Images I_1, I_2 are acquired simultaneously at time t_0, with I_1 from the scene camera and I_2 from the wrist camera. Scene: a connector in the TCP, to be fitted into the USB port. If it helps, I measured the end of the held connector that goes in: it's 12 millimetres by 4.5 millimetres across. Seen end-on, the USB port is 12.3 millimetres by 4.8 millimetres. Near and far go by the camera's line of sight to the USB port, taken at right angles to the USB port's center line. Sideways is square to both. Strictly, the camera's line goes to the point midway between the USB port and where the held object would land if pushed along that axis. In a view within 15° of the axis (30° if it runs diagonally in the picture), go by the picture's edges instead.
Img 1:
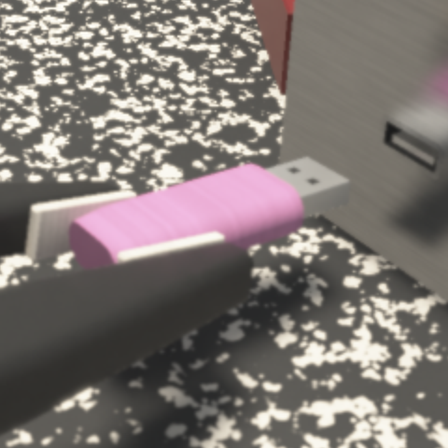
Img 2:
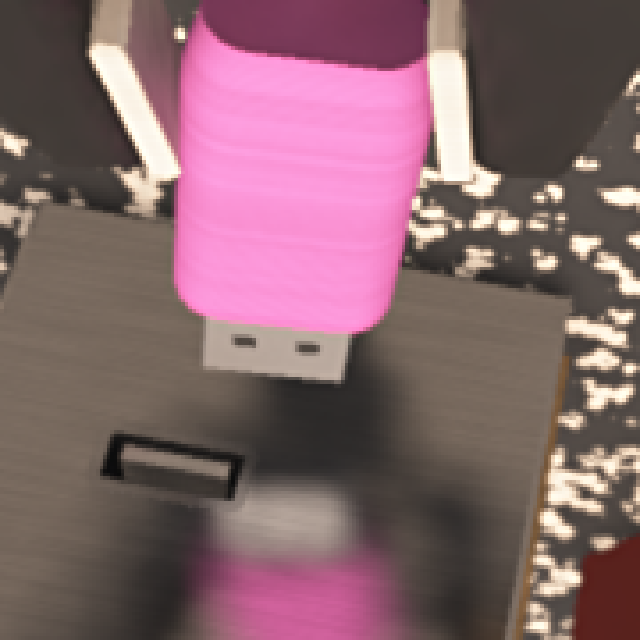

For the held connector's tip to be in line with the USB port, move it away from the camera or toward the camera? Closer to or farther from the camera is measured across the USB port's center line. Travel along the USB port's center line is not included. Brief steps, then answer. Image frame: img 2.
Img 2: tip at (274, 352), USB port at (172, 466)
Img 1: tip at (328, 179), USB port at (410, 146)
Let g be the gap along the axis, d the offset away from img 2's camera, and s the offset to the right in img 2
s ≈ 9.7 mm
In img 2 it looks 8.2 mm out along the axis: 0.46 g + 0.88 d - 0.06 s = 8.2
In img 1 it looks 15.6 mm out along the axis: 0.73 g + 0.29 d + 0.62 s = 15.6
Solving: g = 11.6 mm, d = 3.9 mm
Answer: Toward
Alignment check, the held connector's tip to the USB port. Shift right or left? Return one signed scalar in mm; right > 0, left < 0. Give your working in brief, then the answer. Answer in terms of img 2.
Tip at (274, 352), USB port at (172, 466)
Gap along the axis ≈ 11.6 mm
Pushed straight in, it lands at (277, 417)
Its miss has a component of 108.9 px right
Scale that way ≈ 11.22 px/mm
Offset = 108.9 / 11.22 = 9.7 mm
Answer: -9.7
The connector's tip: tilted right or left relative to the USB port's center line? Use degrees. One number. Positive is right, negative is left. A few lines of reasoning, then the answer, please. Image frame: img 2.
Tip at (274, 352)
30 mm back along its center line: (300, 161)
If it were straight, that would be at (266, 142)
The difference has a component of 31.9 px right
At about 13.84 px/mm, that's 31.9 / 13.84 = 2.3 mm
Its rear end leans asin(2.3 / 30) = 4° that way, so its tip points left
Answer: -4
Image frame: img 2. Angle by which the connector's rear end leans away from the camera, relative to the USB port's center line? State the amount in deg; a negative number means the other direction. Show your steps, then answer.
Tip at (274, 352)
30 mm back along its center line: (300, 161)
If it were straight, that would be at (266, 142)
The difference has a component of 20.3 px toward the camera
At about 11.04 px/mm, that's 20.3 / 11.04 = 1.8 mm
Its rear end leans asin(1.8 / 30) = 3° that way, so its tip points away from the camera
Answer: -3
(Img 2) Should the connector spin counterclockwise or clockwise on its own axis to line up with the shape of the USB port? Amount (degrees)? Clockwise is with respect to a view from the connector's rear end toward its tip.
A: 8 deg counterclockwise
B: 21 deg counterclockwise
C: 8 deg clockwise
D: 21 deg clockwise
C
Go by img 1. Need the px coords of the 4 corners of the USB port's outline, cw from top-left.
(386, 120), (438, 150), (435, 173), (383, 143)
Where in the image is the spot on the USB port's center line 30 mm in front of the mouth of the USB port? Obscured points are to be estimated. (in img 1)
(284, 202)
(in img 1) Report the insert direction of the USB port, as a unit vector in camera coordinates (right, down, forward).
[0.75, -0.24, 0.62]
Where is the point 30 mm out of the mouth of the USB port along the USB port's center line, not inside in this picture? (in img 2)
(146, 285)
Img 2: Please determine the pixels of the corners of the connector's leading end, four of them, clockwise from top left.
(207, 322), (346, 337), (341, 383), (201, 368)
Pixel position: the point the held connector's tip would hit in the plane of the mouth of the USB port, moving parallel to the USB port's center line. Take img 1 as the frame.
(373, 159)
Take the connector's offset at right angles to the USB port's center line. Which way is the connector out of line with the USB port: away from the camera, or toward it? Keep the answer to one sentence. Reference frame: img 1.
It is out of line away from the camera.
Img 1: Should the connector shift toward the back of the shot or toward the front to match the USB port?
Toward the front
